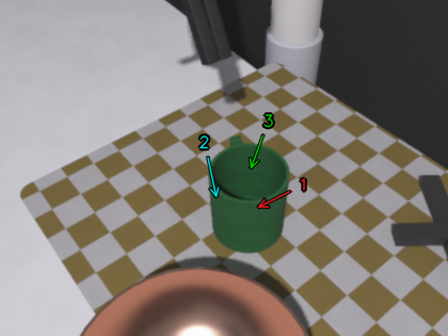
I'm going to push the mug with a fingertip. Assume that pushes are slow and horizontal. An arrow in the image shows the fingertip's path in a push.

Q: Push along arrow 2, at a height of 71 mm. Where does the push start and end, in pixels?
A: From (207, 157) to (216, 196)

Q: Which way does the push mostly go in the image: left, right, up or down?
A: down

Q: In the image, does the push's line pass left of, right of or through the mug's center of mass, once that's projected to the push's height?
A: Left of it

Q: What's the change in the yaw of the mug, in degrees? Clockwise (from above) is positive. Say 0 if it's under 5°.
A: -41
